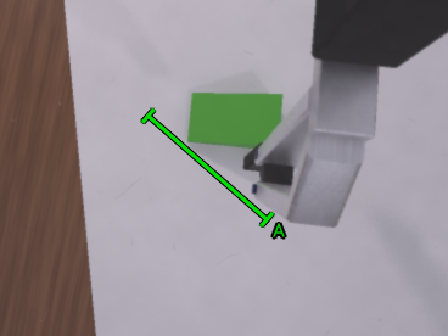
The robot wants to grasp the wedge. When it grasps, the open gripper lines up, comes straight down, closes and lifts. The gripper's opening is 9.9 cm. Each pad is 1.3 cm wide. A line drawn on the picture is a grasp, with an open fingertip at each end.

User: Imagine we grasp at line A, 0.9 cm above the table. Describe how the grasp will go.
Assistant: The fingers miss it, and close on air.
